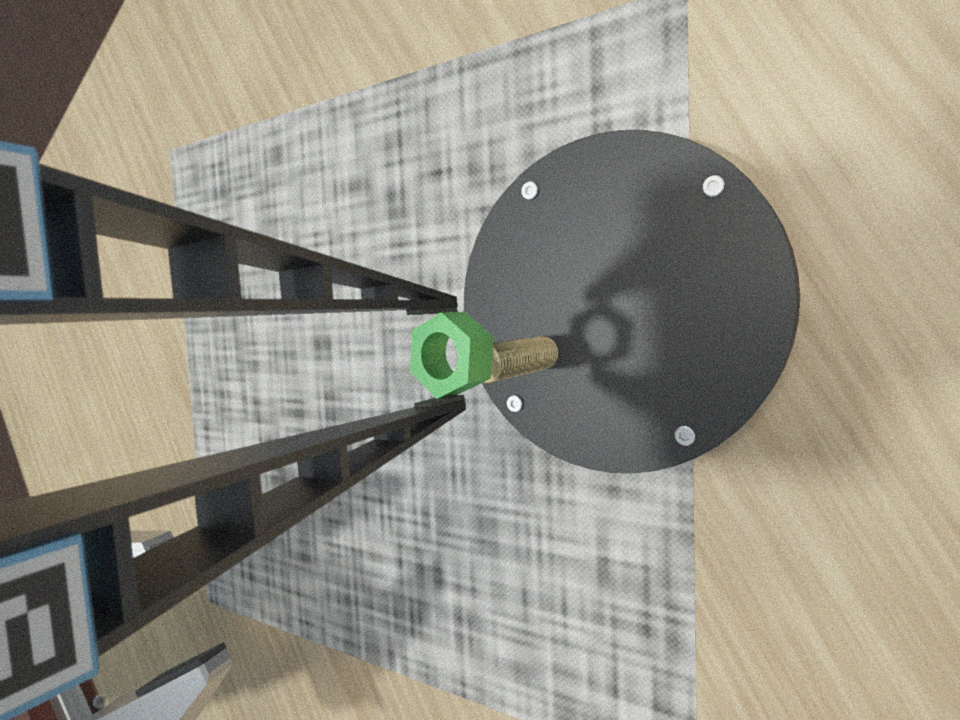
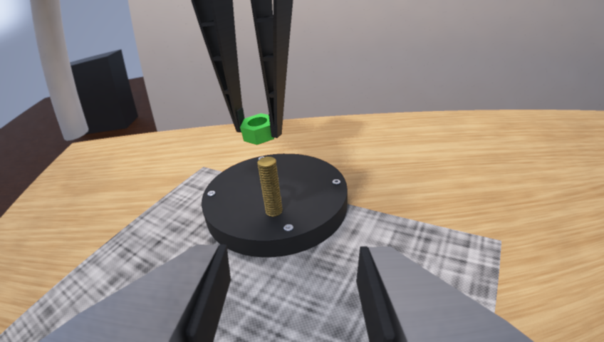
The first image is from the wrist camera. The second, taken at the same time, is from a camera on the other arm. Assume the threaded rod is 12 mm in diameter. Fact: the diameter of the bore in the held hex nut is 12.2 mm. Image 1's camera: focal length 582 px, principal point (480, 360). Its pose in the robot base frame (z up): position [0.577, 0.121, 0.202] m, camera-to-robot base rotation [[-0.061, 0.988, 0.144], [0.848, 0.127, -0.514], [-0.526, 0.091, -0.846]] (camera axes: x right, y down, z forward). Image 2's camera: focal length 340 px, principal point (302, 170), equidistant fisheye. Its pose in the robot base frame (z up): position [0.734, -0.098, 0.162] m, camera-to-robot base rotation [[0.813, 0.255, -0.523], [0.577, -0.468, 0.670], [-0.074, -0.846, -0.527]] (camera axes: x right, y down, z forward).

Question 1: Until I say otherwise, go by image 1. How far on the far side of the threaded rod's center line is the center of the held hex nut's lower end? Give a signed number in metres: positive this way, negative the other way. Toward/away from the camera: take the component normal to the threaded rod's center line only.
-0.0038
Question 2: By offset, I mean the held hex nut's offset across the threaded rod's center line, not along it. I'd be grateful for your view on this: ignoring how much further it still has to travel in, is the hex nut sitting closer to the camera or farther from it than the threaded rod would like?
closer
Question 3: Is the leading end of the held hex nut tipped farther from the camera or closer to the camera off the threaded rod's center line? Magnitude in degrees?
closer, 4°
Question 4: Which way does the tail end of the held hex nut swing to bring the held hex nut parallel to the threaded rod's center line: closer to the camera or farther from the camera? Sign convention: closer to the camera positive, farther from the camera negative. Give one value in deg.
4
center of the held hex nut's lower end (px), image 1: (463, 353)
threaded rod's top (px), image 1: (483, 363)
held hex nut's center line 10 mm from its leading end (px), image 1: (439, 355)
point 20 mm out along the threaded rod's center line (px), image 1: (444, 371)
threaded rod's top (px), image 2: (266, 160)
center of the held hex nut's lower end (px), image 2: (260, 136)
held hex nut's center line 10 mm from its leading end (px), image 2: (257, 121)
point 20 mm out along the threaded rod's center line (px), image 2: (262, 132)
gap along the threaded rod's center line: 0.0152 m
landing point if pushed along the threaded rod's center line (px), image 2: (263, 157)
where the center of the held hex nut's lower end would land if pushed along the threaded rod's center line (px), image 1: (492, 348)
